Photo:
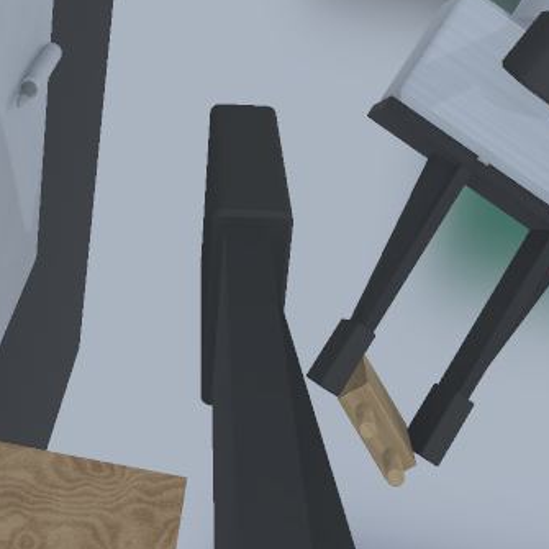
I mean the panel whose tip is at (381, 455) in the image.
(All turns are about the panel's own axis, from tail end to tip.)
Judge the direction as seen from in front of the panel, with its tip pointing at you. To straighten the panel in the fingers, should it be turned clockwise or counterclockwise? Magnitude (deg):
Counterclockwise, 24.7°
